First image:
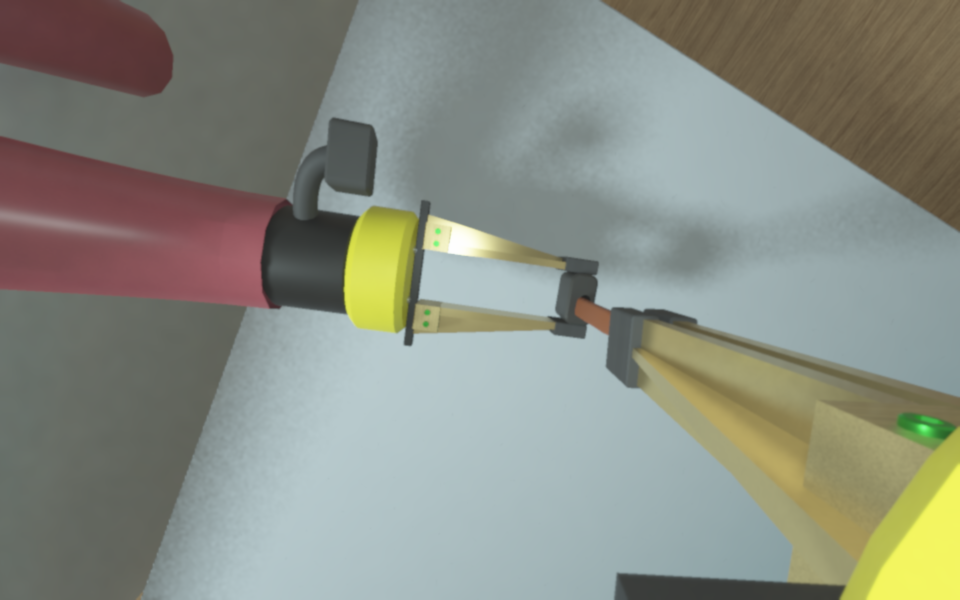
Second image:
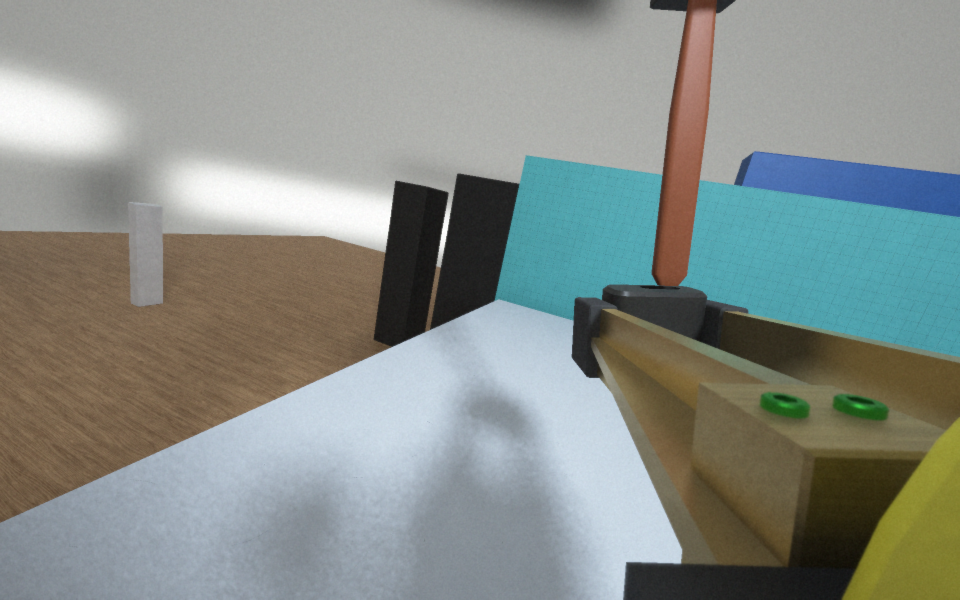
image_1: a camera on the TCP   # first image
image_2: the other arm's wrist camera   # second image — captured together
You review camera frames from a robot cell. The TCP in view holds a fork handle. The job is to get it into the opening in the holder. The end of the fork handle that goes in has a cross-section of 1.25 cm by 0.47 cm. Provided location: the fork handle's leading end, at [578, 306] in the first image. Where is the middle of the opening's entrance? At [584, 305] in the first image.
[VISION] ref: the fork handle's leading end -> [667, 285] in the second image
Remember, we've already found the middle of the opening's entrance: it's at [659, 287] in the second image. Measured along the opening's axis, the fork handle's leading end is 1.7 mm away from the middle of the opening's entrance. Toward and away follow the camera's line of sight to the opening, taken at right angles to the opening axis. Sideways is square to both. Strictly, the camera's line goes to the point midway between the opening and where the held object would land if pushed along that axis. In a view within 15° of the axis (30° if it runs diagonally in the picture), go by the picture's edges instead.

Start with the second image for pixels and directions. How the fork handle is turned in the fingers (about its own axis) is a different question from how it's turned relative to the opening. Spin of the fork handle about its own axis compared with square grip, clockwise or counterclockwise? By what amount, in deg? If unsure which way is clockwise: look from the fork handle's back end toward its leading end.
Clockwise, 8°
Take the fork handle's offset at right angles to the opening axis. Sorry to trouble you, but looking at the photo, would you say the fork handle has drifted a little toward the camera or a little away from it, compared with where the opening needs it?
toward
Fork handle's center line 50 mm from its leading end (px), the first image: [601, 318]
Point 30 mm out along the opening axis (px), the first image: [597, 312]
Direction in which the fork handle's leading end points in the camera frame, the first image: [0.02, -0.12, 0.99]
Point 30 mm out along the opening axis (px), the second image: [669, 207]
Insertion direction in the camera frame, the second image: [-0.02, 0.98, 0.20]
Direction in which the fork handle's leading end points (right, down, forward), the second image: [-0.02, 0.98, 0.20]
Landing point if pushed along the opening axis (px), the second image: [667, 289]
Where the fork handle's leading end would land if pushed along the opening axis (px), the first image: [577, 305]
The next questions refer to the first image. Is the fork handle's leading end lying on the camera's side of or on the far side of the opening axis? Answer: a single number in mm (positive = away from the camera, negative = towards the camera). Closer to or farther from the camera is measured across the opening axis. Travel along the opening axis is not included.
-4.0
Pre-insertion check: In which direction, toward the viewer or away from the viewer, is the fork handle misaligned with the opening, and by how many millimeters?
Toward the viewer, 4.0 mm
